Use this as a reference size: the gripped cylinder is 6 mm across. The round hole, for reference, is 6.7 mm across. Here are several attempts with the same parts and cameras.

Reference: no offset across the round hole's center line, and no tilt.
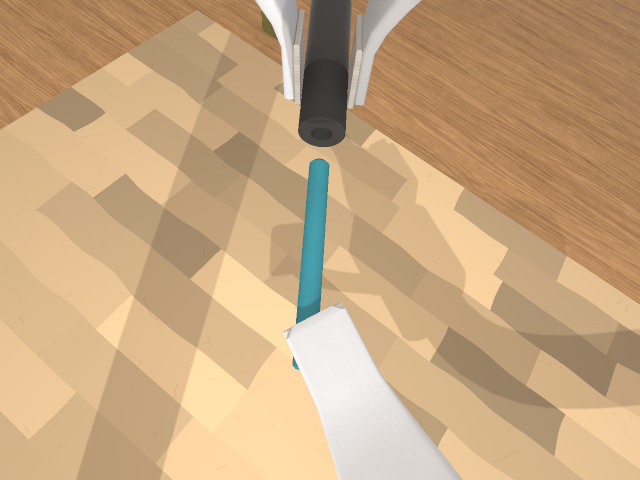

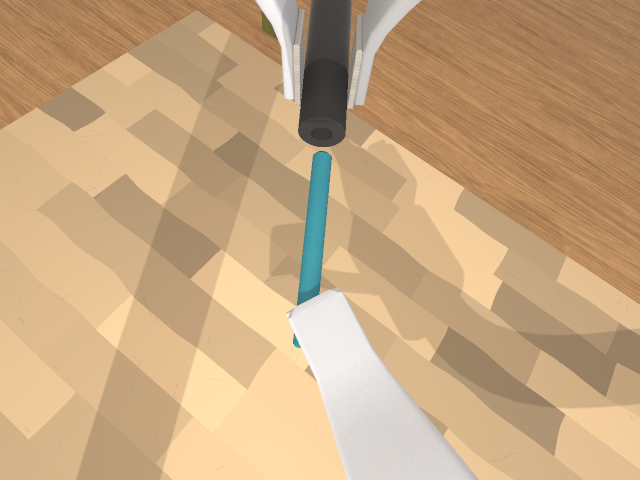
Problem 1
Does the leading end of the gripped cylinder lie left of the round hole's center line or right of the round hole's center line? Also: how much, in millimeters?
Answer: Right, 0.7 mm
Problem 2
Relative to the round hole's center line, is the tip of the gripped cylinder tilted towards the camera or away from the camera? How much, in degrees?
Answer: Towards, 4 degrees

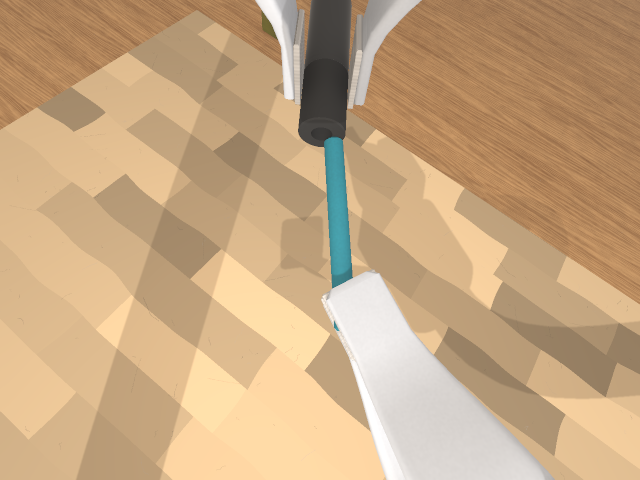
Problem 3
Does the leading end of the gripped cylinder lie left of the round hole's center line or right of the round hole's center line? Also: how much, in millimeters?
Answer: Right, 3.8 mm
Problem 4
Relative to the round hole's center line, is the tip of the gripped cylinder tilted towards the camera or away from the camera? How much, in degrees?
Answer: Towards, 3 degrees

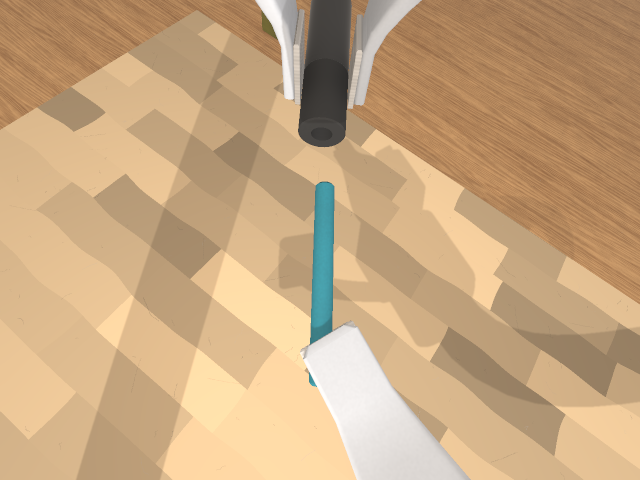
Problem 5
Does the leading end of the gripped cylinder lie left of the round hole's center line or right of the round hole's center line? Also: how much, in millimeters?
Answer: Right, 2.2 mm
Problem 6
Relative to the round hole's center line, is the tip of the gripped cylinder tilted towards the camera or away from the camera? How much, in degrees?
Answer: Towards, 1 degree

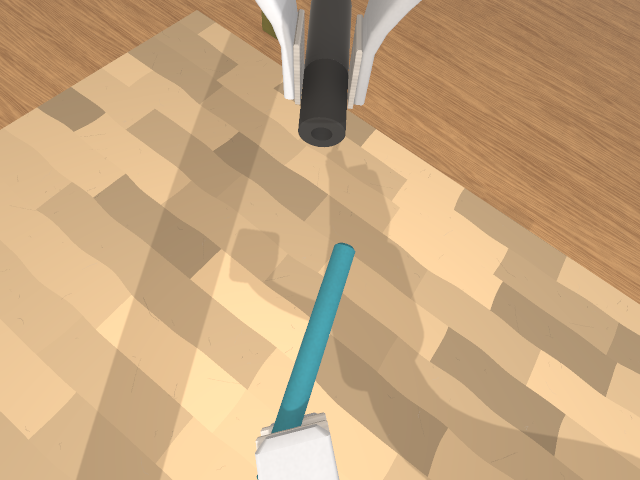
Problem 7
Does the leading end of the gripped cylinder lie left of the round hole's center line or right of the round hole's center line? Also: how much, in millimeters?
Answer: Right, 8.9 mm
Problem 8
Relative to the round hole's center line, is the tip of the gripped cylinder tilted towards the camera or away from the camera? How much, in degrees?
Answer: Away, 2 degrees

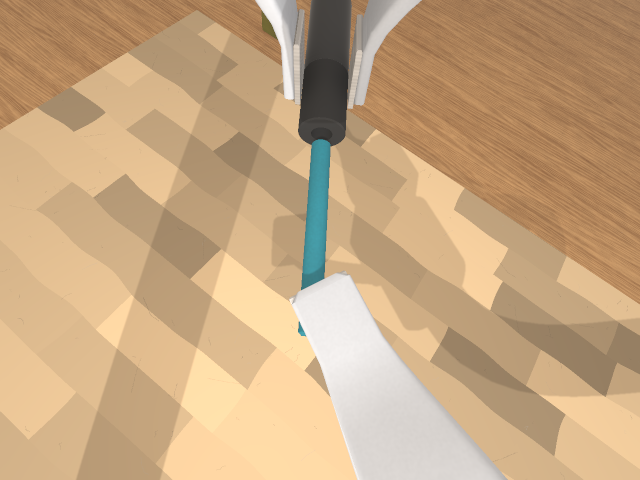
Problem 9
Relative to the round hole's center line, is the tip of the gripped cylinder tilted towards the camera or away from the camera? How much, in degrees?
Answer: Away, 3 degrees

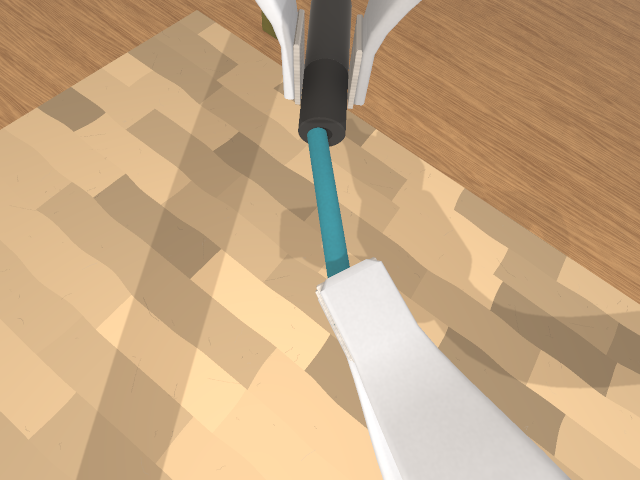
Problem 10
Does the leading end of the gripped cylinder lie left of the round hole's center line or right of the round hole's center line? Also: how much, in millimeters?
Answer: Left, 1.6 mm
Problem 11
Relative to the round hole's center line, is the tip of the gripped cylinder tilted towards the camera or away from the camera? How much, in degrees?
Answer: Away, 5 degrees
